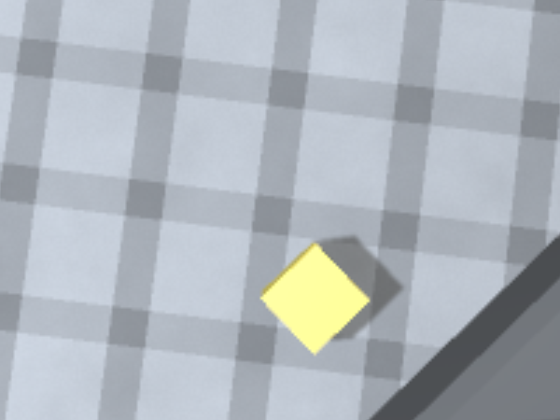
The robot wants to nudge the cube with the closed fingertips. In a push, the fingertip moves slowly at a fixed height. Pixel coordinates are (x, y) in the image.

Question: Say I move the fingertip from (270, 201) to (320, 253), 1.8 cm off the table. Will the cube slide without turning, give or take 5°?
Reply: No.
